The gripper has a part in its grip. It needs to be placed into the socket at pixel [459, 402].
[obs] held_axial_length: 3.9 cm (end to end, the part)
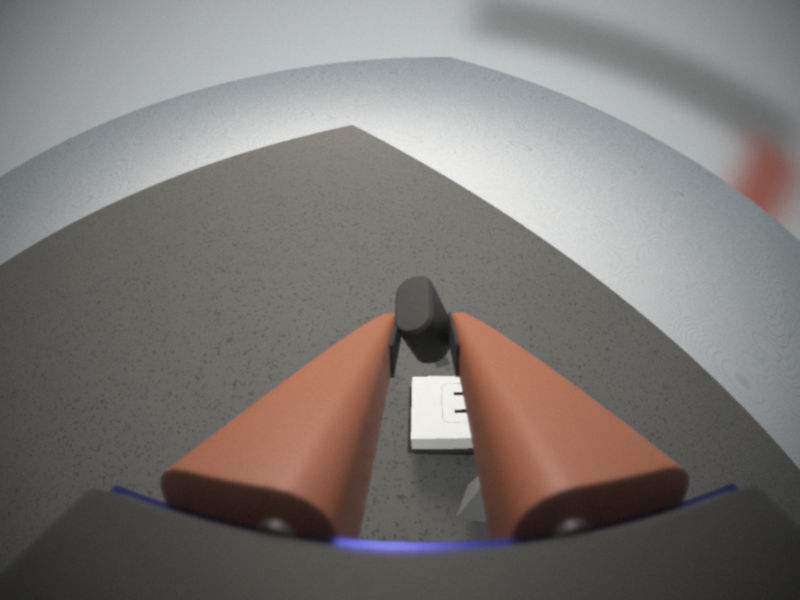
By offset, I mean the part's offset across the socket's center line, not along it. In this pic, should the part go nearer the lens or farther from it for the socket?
Farther
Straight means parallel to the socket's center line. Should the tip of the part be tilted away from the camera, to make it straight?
No
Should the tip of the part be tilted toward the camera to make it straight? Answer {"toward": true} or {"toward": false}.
{"toward": true}
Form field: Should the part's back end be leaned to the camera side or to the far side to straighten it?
The back end should be leaned 4° to the far side.
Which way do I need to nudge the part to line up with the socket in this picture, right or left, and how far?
Right, 12.0 mm
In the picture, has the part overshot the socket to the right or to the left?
It has overshot to the left.
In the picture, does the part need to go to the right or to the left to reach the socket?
It needs to go to the right.
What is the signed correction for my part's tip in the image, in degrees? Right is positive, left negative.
-19°
